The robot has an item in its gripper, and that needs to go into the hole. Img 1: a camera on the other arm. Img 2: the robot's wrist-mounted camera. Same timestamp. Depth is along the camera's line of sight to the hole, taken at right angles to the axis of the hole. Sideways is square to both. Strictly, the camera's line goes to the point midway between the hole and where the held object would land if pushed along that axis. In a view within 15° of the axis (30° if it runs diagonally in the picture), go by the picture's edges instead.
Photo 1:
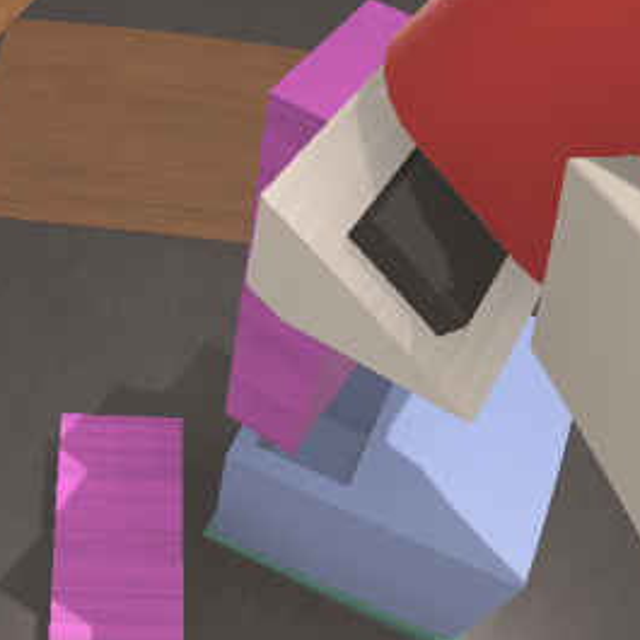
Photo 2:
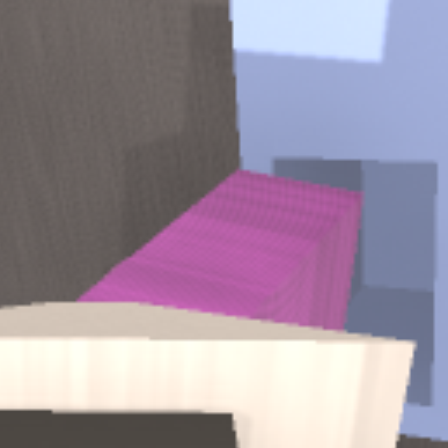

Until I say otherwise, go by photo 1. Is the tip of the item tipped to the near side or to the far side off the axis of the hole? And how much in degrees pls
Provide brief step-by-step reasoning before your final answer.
If it were straight, the item would be seen about 31° from end-on
It's seen about 31° from end-on
Its back end leans 31 - 31 = 0°
=> 0°
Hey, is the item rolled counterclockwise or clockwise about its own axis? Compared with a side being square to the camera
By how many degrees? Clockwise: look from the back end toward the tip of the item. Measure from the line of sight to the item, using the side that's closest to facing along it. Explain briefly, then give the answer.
Across its tip, its midline runs from [263, 364] to [328, 404]
Square to the camera, that would run from [258, 373] to [333, 394]
So it's rolled about 18° clockwise
=> Clockwise, 18°
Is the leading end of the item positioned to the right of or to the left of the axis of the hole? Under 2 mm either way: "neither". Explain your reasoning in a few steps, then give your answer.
Tip at [295, 384], hole at [332, 402]
Gap along the axis ≈ 1.4 mm
Pushed straight in, it lands at [294, 387]
Its miss has a component of 40.0 px left
Scale that way ≈ 4.0 px/mm
Offset = 40.0 / 4.0 = 10.0 mm
=> Left
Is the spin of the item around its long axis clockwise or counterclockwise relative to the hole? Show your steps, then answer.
Across its tip, its midline runs from [263, 364] to [328, 404]
Matched to the hole, that would run from [260, 368] to [331, 400]
So it's rolled about 9° clockwise
=> Clockwise
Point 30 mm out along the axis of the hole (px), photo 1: [356, 335]
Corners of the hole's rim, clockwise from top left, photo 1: [316, 325], [401, 362], [347, 486], [255, 445]
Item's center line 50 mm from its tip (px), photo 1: [330, 257]
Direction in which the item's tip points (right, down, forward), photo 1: [-0.01, 0.55, 0.83]
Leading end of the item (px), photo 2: [287, 284]
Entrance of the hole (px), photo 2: [353, 284]
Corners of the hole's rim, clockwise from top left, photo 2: [272, 157], [437, 162], [432, 407], [284, 386]
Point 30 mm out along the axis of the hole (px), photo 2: [282, 373]
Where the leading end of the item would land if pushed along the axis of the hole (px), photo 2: [291, 281]
